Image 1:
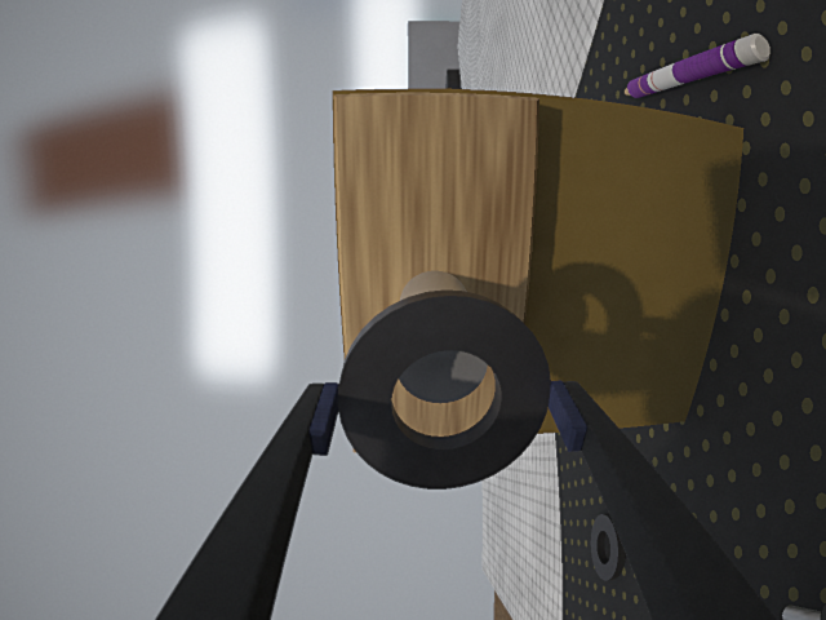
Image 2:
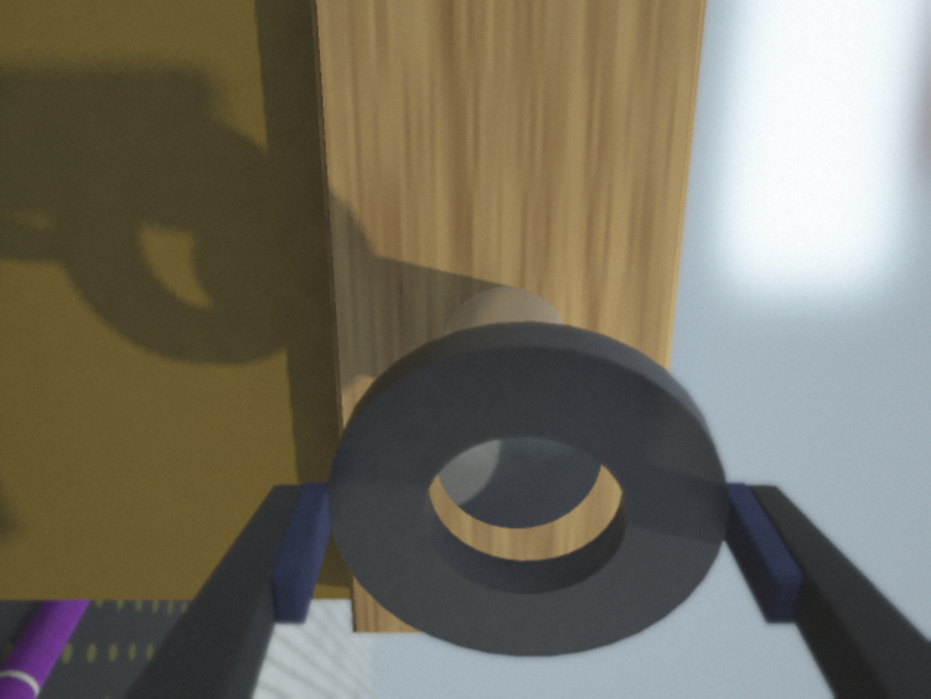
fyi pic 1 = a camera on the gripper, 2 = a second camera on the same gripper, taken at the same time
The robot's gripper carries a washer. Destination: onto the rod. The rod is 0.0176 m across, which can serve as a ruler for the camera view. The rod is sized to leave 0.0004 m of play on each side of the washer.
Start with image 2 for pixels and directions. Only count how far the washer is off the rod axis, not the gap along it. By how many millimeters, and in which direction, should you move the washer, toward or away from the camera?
1 mm away from the camera
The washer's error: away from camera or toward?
Toward the camera.
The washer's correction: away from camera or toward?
Away from the camera.
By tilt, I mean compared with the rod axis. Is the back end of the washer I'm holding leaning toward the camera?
No.
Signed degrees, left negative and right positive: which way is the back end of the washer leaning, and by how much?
-4.7°
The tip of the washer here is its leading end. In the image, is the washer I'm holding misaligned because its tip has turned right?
Yes
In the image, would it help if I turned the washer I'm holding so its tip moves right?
No
